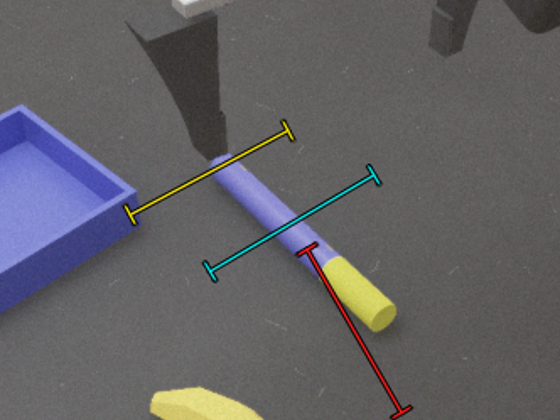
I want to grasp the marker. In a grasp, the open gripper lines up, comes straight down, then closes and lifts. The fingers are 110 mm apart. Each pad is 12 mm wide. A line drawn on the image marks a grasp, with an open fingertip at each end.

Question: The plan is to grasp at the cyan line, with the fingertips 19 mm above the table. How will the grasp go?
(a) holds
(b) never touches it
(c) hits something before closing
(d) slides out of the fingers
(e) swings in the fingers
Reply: b
